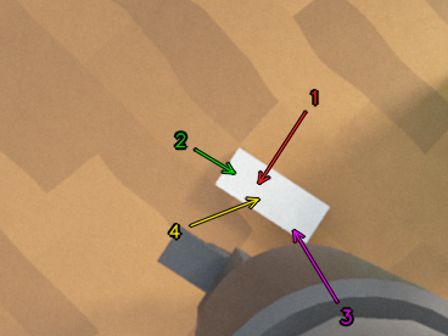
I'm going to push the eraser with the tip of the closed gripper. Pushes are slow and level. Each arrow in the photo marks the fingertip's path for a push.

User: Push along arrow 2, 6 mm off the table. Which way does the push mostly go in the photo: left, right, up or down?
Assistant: right

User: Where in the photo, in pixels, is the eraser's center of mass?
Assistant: (271, 195)

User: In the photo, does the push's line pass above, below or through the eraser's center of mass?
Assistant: Through it

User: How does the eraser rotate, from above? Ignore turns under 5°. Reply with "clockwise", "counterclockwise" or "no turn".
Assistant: no turn
